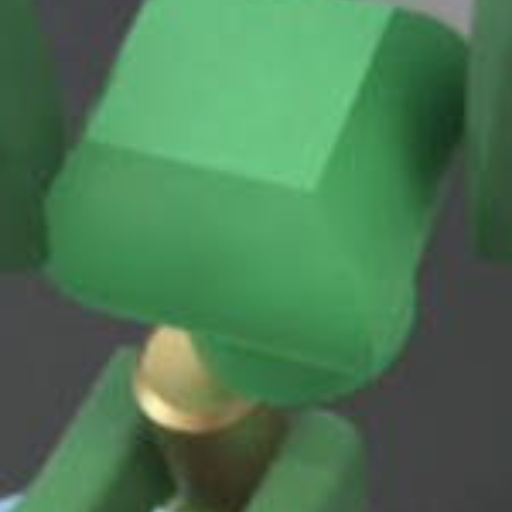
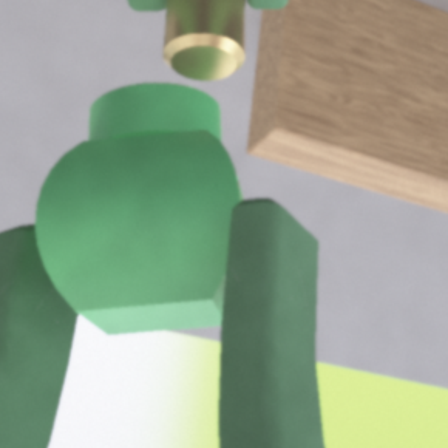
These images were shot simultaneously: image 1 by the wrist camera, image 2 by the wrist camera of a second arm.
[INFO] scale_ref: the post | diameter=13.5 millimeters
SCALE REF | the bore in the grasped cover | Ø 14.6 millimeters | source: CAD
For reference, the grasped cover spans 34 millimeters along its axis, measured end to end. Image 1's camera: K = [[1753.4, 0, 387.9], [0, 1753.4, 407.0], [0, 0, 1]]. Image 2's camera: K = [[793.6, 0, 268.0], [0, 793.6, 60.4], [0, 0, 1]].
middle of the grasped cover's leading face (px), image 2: [155, 111]
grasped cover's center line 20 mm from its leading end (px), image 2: [156, 228]
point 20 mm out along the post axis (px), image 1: [162, 259]
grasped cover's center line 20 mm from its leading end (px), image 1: [267, 177]
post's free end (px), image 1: [199, 361]
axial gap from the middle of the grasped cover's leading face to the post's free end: 0.51 cm
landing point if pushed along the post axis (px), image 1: [305, 330]
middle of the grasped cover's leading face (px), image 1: [300, 305]

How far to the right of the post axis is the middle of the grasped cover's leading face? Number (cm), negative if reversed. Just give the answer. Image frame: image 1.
1.06

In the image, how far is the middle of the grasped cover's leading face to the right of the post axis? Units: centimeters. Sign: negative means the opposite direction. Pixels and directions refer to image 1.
1.06
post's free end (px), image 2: [203, 63]
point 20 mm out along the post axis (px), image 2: [199, 176]
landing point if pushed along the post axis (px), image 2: [157, 85]

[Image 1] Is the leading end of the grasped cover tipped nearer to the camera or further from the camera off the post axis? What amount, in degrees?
nearer, 5°

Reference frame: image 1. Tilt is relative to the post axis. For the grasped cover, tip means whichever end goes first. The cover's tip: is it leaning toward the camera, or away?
toward
